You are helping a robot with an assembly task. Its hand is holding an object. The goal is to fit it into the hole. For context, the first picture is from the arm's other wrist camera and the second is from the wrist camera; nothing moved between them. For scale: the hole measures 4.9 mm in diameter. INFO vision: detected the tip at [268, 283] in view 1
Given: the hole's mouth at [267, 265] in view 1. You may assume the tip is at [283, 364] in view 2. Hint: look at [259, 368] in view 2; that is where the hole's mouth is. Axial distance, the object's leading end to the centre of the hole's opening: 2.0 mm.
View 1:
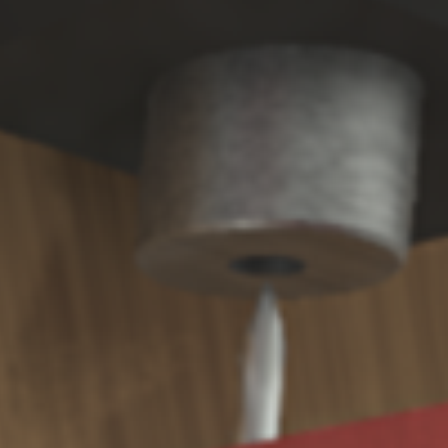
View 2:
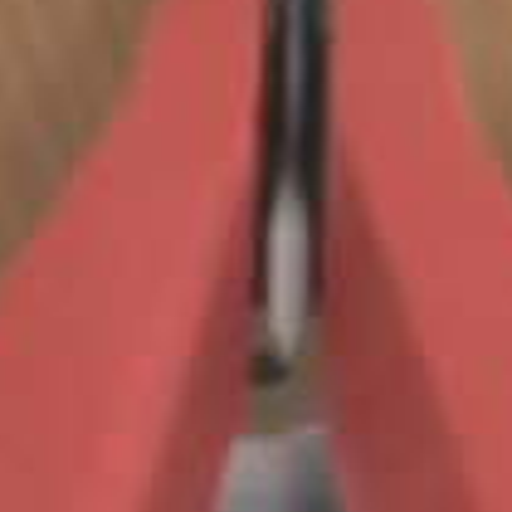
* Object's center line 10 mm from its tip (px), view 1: [254, 435]
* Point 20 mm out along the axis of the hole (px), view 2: [266, 141]
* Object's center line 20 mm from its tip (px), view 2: [291, 133]
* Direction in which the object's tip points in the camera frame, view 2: [-0.01, 0.95, 0.32]
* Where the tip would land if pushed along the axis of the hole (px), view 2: [282, 386]
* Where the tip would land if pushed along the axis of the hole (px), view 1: [270, 252]
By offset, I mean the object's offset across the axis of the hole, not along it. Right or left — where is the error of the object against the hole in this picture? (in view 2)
Right
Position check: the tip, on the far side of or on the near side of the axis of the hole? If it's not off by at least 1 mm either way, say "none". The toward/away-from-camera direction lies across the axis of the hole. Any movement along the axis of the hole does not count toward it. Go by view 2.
Near side
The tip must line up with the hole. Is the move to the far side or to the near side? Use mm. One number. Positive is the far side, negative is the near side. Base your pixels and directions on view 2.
2.2
